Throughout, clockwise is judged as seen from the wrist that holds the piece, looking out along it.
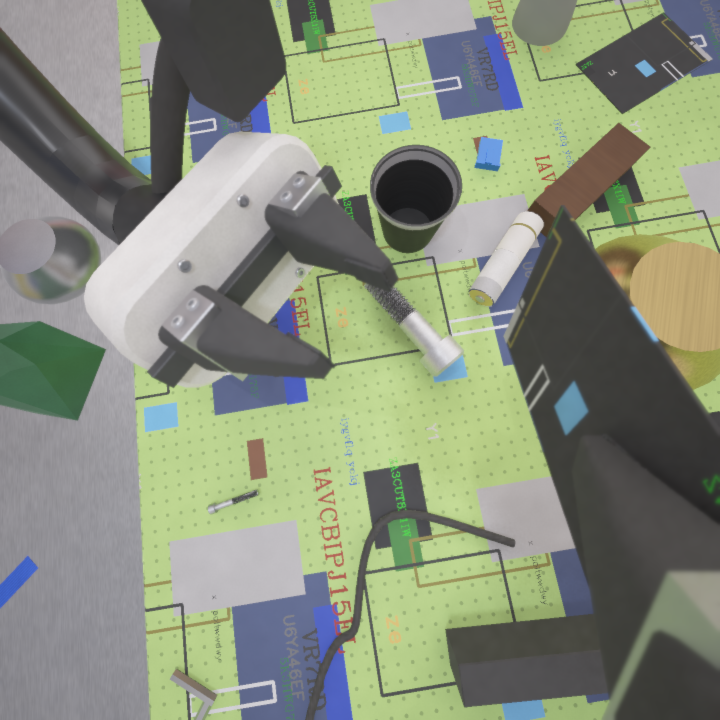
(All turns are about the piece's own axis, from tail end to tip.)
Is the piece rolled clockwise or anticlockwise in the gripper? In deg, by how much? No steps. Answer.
anticlockwise, 1°
